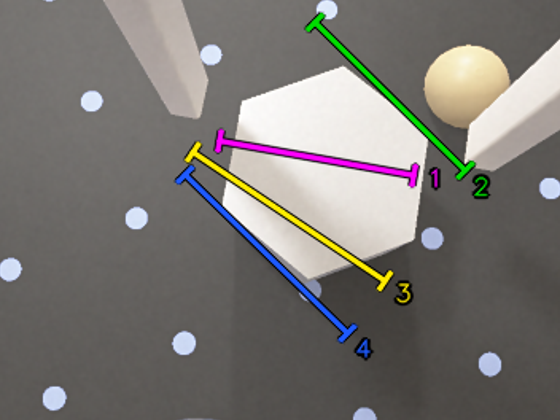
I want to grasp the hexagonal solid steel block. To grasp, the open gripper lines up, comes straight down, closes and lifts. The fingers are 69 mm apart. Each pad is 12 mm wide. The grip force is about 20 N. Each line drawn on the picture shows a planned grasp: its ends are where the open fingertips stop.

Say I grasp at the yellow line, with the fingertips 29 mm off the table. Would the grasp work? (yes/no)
no
